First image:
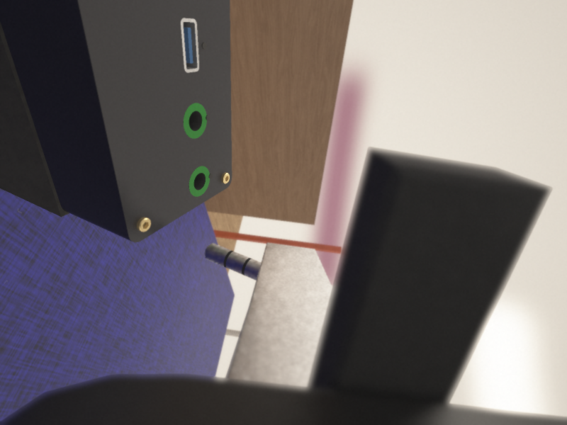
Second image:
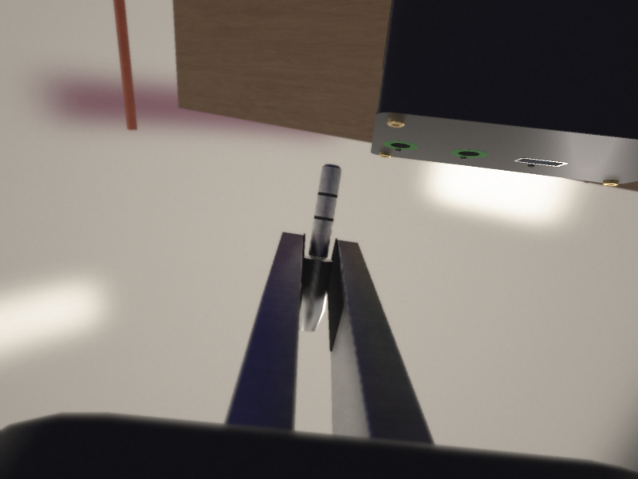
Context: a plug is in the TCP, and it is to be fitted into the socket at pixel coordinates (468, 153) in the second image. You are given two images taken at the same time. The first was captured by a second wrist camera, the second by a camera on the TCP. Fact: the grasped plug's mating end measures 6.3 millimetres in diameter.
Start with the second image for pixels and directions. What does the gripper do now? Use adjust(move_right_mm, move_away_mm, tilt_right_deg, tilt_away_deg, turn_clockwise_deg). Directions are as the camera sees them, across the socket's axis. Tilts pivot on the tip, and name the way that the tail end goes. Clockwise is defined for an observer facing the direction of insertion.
adjust(42.1, 14.1, 1, -1, 0)
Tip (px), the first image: [208, 250]
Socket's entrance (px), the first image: [195, 121]
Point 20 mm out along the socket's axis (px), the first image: [245, 132]
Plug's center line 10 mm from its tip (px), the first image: [231, 259]
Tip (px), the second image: [332, 165]
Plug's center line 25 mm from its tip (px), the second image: [319, 243]
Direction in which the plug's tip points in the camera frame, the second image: [0.16, -0.98, -0.07]
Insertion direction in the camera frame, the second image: [0.14, -0.99, -0.05]
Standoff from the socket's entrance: 11.2 mm
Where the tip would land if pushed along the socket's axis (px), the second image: [337, 129]
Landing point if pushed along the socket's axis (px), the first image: [184, 240]
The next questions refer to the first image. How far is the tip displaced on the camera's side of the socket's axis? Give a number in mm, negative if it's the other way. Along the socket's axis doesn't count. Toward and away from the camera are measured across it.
-15.2
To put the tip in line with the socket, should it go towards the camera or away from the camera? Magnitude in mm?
15.2 mm towards
